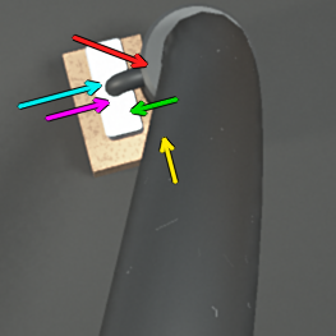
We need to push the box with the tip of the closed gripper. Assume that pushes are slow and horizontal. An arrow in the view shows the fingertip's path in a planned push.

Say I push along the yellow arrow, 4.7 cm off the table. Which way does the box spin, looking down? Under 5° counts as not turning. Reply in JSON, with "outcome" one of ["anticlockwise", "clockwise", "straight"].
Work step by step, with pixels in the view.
The push goes from [175, 181] to [164, 139].
In the view, it goes mostly up.
The center of mass is at [116, 109].
The push's line passes right of the center of mass.
Pushing up, right of the center of mass, turns it counterclockwise.
Answer: {"outcome": "anticlockwise"}
